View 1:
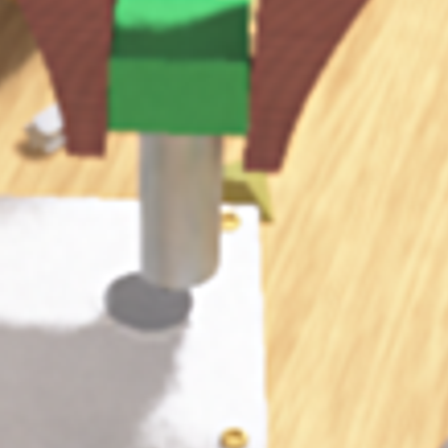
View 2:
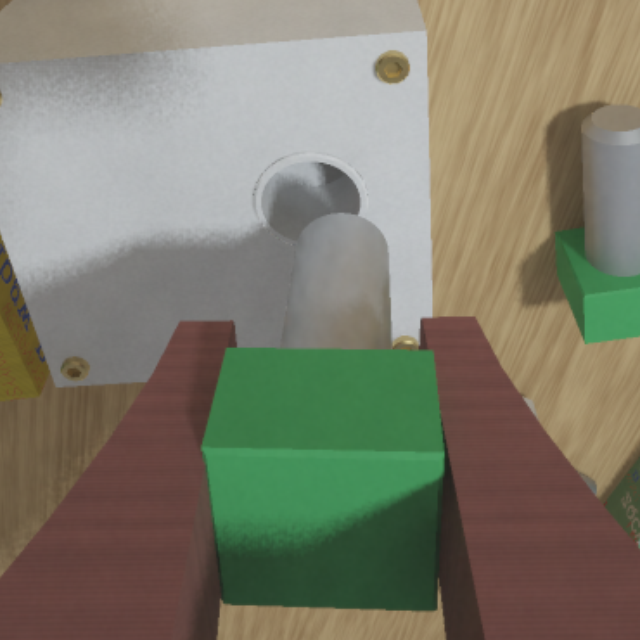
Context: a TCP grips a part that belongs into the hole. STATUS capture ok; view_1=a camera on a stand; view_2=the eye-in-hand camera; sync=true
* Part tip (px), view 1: (179, 274)
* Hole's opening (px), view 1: (148, 300)
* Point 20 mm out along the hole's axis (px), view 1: (154, 213)
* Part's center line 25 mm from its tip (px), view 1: (180, 156)
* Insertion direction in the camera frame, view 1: [-0.08, 0.71, 0.70]
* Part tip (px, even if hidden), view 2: (342, 245)
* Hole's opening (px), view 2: (310, 203)
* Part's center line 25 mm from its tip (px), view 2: (336, 354)
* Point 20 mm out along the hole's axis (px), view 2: (308, 282)
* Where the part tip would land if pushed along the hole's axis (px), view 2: (341, 214)
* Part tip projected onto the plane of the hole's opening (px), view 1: (176, 310)
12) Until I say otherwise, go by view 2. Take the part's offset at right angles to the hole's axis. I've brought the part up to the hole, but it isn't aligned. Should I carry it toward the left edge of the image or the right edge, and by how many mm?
The left edge, 5.3 mm
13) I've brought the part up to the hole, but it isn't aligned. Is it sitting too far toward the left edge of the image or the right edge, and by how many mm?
The right edge, 5.3 mm
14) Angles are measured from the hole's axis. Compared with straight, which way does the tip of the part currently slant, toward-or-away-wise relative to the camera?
Away from the camera
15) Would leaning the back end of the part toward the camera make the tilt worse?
Yes
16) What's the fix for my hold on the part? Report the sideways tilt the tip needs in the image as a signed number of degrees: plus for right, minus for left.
-3°
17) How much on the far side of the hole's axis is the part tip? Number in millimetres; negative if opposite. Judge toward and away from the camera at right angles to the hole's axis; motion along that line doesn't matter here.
2.3
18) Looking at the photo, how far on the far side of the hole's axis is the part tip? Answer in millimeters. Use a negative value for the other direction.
2.3
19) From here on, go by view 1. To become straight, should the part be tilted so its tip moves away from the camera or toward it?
It should be tilted so its tip moves away from the camera.
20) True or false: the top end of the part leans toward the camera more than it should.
False
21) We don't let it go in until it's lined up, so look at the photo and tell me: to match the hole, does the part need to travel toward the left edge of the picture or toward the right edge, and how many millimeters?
Toward the left edge, 5.2 mm
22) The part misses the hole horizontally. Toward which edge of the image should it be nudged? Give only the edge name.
left
